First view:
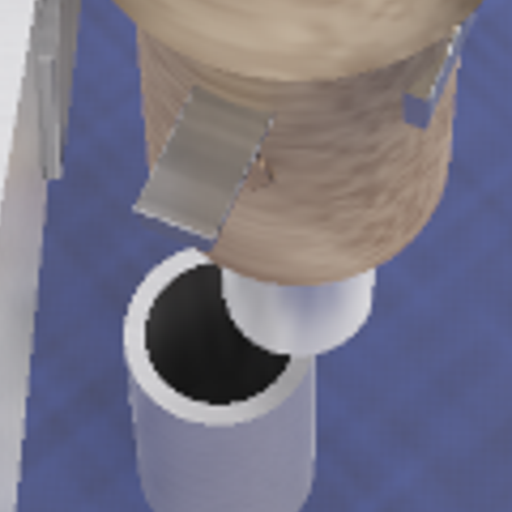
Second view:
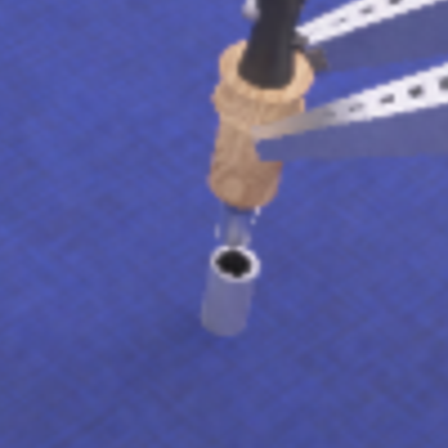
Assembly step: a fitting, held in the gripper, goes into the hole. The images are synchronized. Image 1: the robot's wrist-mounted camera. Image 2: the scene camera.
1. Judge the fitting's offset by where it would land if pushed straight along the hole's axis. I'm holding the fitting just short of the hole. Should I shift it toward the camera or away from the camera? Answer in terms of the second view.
I should shift it toward the camera.

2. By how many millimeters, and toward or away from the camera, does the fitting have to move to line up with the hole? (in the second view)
5 mm toward the camera.

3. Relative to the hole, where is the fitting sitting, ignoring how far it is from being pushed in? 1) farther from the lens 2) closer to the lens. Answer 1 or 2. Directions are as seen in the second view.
1

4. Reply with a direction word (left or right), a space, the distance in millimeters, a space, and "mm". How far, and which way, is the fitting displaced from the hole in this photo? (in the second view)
left 2 mm
